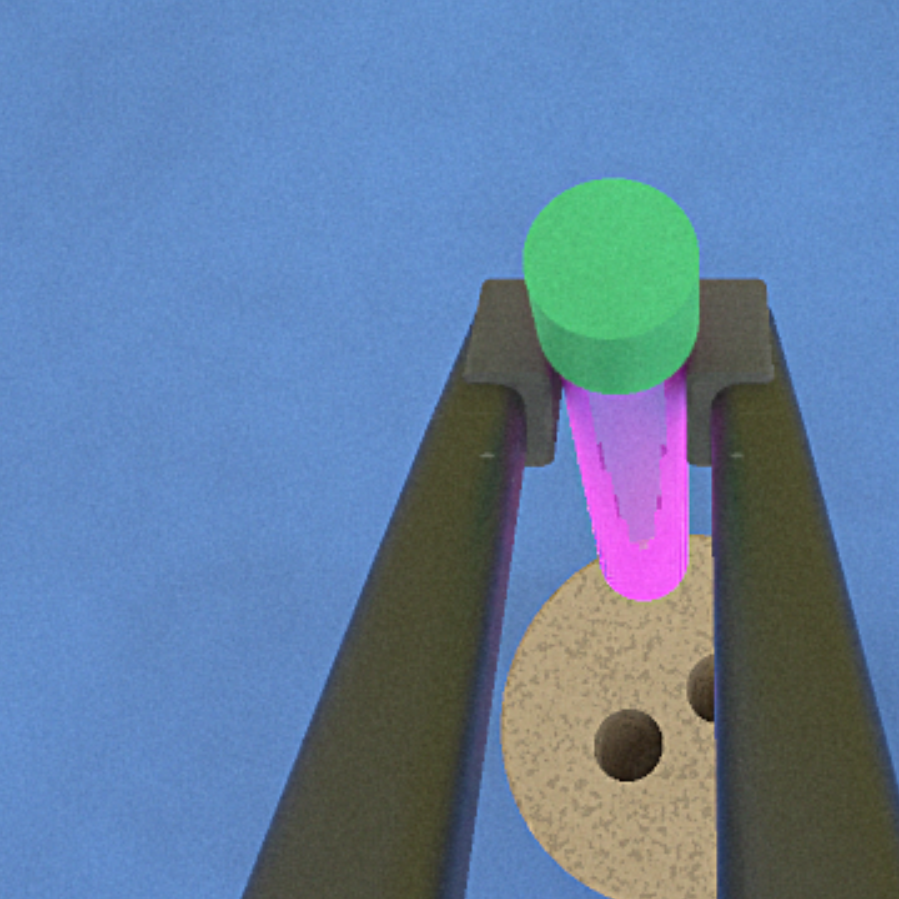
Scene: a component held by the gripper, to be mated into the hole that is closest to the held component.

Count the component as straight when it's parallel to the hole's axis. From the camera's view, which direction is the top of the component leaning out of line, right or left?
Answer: Right
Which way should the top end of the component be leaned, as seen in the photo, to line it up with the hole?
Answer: Left
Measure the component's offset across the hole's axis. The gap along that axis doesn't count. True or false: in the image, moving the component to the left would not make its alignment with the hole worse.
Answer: True
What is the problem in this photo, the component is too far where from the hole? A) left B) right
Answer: B
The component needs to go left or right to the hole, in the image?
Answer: Left
